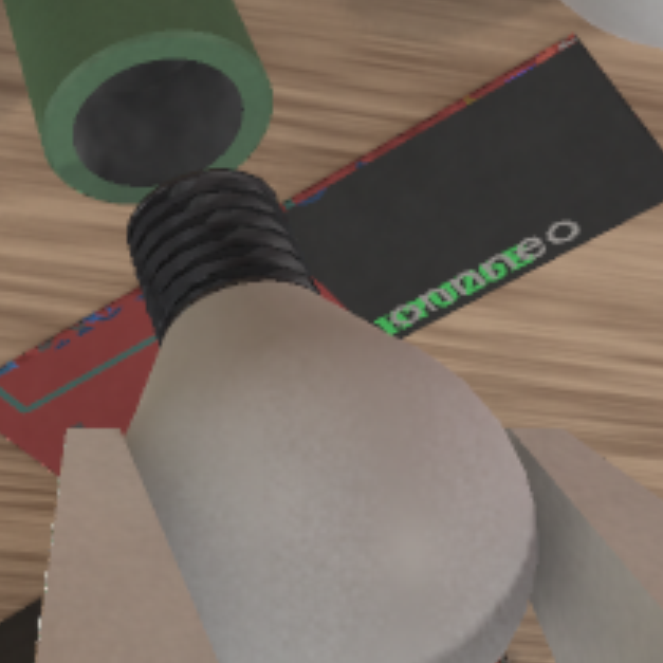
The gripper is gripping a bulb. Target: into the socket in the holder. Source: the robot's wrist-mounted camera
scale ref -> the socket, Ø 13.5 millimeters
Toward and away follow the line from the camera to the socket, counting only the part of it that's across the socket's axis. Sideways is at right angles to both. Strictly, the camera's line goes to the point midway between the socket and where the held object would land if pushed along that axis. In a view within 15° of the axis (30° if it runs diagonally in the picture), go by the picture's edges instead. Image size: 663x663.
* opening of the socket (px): (157, 125)
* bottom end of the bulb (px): (200, 220)
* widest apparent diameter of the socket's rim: 174 px
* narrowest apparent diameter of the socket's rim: 123 px
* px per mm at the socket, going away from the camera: 9.2
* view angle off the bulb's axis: 48 degrees
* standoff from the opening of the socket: 8.4 mm
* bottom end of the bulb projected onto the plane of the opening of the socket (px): (174, 148)
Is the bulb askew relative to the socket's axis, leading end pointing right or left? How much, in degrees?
1 degree left
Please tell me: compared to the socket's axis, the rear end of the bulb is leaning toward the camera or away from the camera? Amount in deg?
1 degree away
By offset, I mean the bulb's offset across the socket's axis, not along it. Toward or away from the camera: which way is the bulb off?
Away from the camera
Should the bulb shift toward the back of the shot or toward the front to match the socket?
Toward the front
